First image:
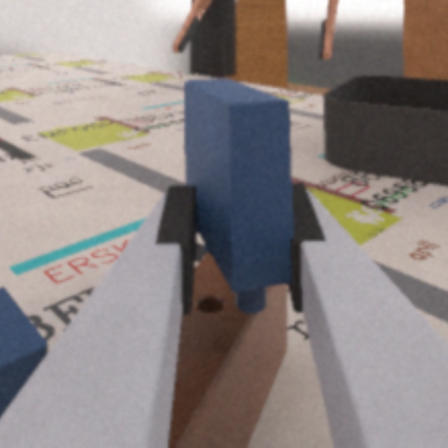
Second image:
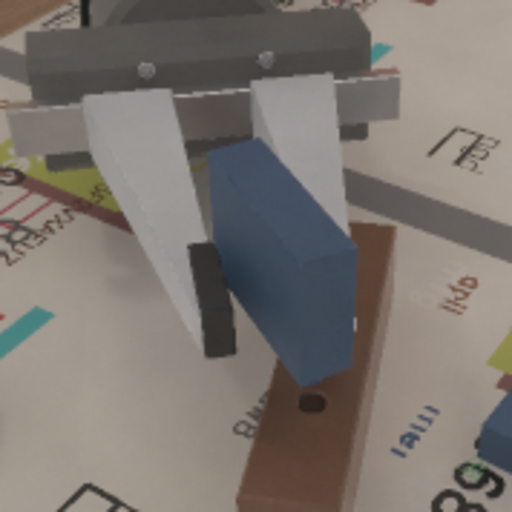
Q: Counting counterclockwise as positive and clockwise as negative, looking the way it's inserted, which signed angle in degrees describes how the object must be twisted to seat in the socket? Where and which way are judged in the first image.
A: -39°
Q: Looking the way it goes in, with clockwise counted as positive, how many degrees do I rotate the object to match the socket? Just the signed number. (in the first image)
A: +39
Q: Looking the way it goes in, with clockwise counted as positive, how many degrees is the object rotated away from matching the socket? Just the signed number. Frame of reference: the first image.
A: -39
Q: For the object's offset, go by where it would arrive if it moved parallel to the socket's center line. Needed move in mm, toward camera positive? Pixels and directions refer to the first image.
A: 2 mm
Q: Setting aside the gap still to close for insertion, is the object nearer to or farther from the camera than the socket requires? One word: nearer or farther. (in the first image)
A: farther
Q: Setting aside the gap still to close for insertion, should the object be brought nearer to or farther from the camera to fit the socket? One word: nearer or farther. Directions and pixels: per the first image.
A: nearer
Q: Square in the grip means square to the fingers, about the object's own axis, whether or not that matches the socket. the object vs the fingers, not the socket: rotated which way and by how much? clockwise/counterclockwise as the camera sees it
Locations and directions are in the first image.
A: counterclockwise, 16°
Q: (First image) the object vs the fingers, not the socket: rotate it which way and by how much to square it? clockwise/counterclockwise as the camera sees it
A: clockwise, 16°
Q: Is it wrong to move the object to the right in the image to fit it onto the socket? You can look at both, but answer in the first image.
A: Yes
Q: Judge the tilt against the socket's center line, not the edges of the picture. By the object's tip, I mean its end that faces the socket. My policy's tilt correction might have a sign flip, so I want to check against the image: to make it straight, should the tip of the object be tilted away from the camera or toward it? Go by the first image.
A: The tip should be tilted away from the camera.
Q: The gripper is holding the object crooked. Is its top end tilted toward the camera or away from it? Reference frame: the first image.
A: away
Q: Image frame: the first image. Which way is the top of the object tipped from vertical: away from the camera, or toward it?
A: away
